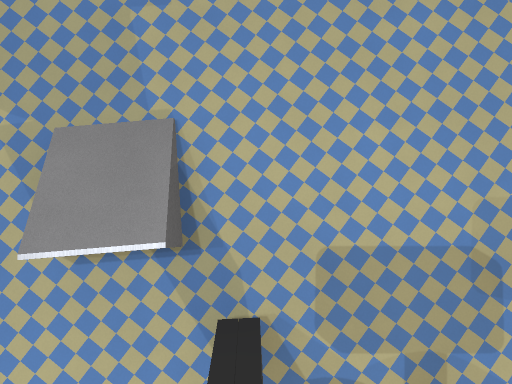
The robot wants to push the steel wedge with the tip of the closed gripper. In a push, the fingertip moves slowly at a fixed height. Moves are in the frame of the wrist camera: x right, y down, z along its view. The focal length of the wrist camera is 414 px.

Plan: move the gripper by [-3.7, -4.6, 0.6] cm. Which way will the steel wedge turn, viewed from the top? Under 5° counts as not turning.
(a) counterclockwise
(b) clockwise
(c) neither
a
